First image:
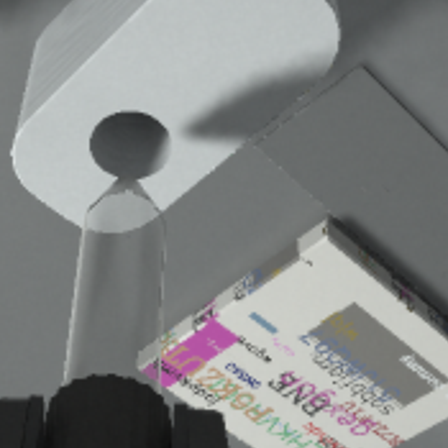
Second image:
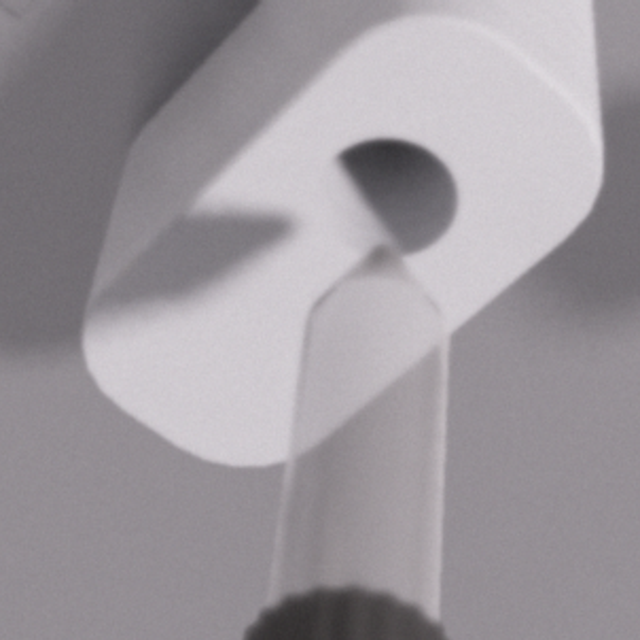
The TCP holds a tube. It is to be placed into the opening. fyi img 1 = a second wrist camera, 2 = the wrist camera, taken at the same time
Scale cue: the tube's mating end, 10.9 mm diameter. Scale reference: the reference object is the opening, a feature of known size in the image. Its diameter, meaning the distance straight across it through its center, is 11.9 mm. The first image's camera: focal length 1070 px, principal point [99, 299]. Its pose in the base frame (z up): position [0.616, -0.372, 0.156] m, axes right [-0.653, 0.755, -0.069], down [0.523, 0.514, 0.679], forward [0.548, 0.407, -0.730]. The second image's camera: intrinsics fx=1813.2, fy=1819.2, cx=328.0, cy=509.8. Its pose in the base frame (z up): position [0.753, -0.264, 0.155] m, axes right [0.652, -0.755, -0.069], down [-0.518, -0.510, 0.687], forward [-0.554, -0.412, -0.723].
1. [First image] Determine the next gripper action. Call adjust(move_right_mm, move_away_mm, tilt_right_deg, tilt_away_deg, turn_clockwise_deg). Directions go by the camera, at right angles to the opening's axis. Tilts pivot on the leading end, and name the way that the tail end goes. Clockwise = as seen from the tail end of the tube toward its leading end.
adjust(0.0, -0.1, 0, 0, 0)
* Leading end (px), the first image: [127, 181]
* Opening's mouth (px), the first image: [130, 146]
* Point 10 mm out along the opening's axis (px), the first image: [127, 187]
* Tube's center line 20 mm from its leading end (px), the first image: [120, 277]
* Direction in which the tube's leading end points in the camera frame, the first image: [0.07, -0.68, 0.73]
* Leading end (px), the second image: [382, 259]
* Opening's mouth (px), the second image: [387, 199]
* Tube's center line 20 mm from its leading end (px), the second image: [368, 422]
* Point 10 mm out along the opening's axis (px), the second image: [381, 270]
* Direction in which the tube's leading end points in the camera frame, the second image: [0.07, -0.69, 0.72]
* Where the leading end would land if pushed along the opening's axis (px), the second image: [387, 198]
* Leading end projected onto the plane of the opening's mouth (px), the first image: [130, 146]

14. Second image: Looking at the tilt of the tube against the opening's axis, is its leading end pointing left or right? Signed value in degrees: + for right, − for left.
0
